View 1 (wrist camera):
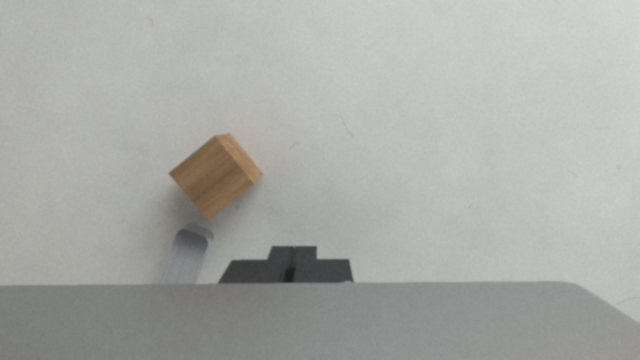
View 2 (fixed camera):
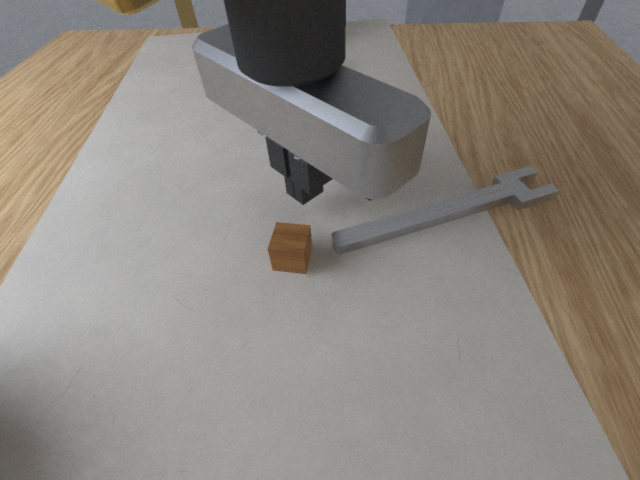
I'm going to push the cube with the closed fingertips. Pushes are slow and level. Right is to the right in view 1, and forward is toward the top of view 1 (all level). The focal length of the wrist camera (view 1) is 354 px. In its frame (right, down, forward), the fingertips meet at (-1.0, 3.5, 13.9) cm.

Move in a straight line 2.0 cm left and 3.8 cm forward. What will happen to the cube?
It slides, and turns counterclockwise by about 35° (seen from above).

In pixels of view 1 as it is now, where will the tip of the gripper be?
(240, 173)

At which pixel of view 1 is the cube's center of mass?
(219, 173)

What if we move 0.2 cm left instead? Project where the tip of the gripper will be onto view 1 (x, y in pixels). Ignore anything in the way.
(288, 268)

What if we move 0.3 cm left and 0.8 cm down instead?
(288, 260)
